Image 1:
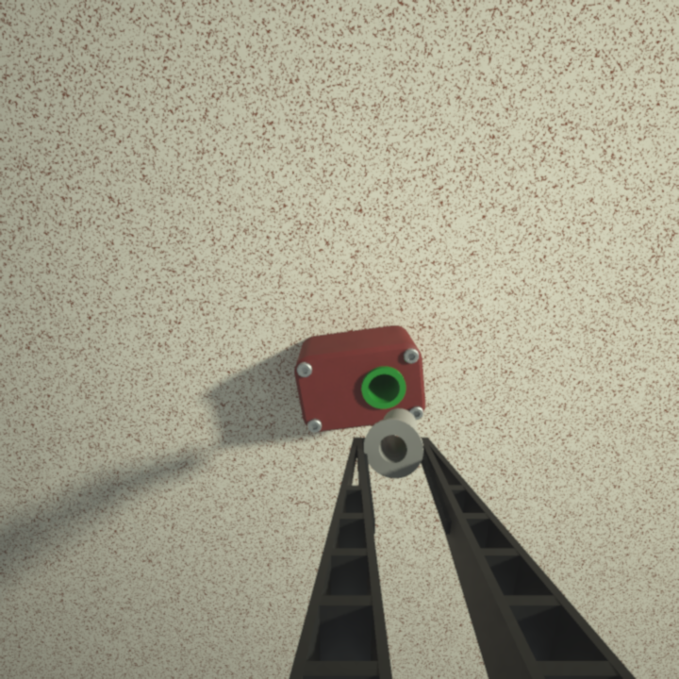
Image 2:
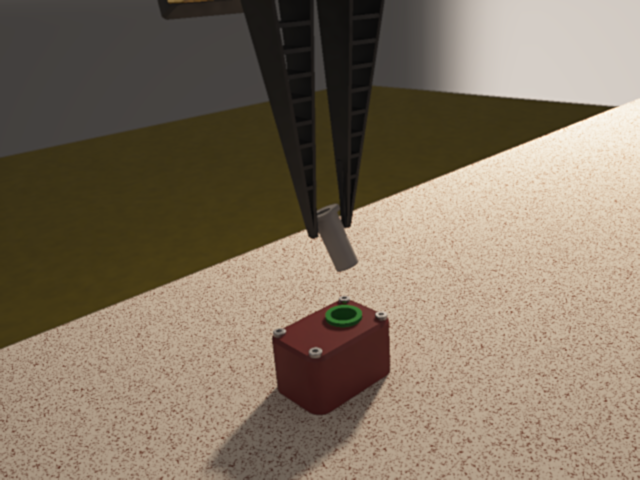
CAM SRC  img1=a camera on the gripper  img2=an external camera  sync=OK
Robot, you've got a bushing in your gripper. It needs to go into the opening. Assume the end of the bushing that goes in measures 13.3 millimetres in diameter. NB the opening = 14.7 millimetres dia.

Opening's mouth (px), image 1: [383, 388]
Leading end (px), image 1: [399, 425]
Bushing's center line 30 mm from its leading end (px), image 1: [393, 446]
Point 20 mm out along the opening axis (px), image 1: [389, 409]
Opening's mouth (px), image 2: [343, 313]
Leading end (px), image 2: [347, 265]
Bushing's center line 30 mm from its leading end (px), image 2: [324, 215]
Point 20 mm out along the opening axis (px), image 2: [341, 281]
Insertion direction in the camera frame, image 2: [0.07, 0.92, 0.38]
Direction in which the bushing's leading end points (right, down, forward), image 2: [0.41, 0.88, 0.24]
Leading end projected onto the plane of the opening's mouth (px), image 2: [350, 313]
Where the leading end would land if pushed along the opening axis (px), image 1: [389, 393]
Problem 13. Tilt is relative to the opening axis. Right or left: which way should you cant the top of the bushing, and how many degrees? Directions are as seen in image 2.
Right, 20 degrees
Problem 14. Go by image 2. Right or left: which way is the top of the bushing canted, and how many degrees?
Left, 20 degrees
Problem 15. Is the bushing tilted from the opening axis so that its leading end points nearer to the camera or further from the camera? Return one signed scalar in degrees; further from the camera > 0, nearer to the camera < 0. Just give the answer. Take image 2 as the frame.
-7
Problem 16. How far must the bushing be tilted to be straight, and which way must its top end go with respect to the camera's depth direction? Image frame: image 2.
7 degrees, top end toward the camera
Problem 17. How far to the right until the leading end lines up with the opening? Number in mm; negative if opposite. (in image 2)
-4
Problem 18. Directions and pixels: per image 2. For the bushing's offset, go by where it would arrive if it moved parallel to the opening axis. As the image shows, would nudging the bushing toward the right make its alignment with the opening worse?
Yes
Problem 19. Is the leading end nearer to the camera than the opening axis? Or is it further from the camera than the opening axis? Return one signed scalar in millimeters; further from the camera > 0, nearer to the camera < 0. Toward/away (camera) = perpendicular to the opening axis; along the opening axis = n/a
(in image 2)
0
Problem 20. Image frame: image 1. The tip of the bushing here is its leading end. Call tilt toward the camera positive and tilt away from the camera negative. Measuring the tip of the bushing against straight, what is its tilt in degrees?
-20°
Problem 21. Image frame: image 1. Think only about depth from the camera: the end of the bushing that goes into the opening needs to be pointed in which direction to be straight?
Toward the camera
